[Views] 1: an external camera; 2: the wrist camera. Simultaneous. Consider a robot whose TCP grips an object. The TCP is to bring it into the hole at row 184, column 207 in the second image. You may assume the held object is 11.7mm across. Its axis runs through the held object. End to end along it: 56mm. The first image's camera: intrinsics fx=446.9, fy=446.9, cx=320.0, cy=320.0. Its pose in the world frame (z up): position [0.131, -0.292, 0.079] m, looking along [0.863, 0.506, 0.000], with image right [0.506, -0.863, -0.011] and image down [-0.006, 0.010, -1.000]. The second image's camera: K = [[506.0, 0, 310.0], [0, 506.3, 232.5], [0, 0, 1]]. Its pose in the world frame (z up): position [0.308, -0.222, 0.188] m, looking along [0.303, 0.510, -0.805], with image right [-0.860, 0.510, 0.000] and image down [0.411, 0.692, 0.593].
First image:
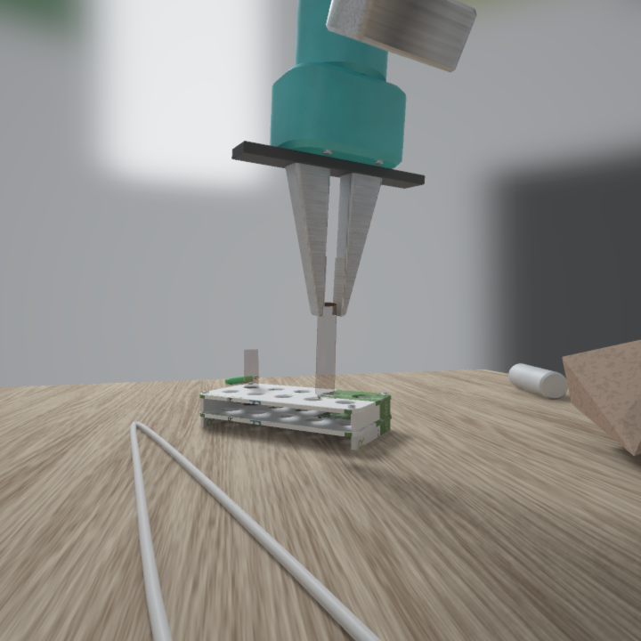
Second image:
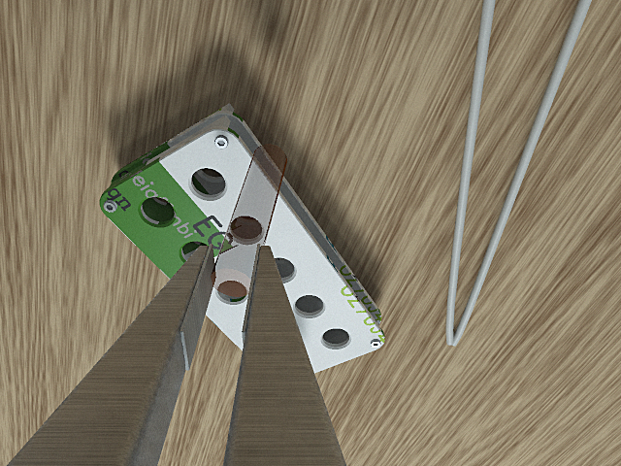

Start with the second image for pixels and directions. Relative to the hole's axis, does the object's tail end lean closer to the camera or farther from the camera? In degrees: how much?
farther, 10.6°
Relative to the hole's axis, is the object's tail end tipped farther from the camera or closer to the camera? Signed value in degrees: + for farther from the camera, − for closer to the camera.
10.6
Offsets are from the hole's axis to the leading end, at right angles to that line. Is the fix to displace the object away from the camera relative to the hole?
Yes
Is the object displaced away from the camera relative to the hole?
No
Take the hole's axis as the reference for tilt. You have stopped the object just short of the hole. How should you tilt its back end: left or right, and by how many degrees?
Right, 4.7°
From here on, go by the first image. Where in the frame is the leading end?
[324, 395]
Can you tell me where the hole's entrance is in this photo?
[345, 402]
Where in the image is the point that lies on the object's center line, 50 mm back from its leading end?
[327, 313]
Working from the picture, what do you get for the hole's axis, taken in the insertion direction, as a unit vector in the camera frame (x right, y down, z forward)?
[0.01, 1.00, 0.00]
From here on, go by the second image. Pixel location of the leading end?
[270, 156]
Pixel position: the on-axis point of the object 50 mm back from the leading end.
[236, 267]
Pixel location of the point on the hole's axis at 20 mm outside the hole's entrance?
[198, 214]
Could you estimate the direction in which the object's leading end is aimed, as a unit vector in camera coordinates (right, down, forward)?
[0.13, -0.70, 0.70]
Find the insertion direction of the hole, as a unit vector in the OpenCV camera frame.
[0.00, -0.59, 0.81]
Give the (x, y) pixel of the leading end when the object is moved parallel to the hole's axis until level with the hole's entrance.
[272, 144]
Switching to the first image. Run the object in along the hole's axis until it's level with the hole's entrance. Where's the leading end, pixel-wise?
[325, 410]
